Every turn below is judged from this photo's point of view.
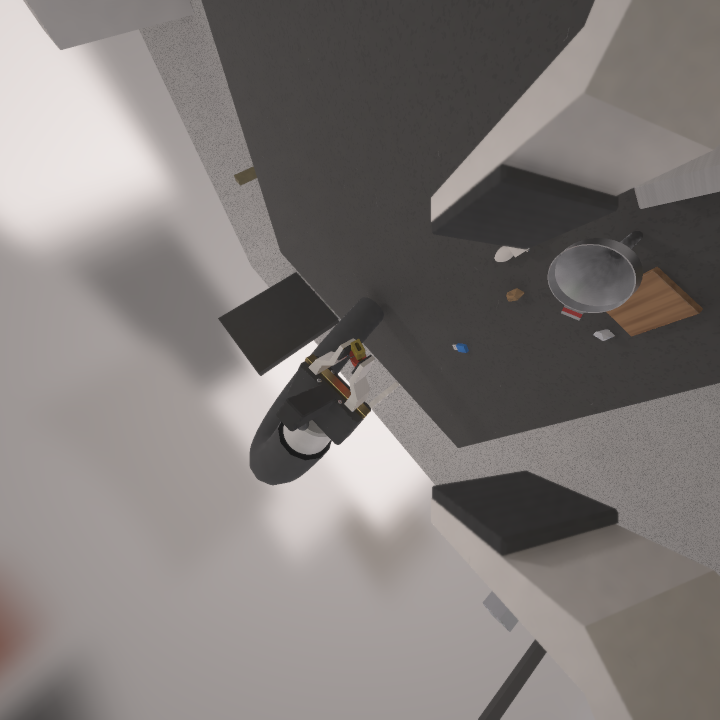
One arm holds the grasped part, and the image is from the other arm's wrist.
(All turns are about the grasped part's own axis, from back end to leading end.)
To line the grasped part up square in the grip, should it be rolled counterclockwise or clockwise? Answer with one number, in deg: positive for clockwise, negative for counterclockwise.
-18
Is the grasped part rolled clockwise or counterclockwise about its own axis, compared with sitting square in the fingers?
Clockwise
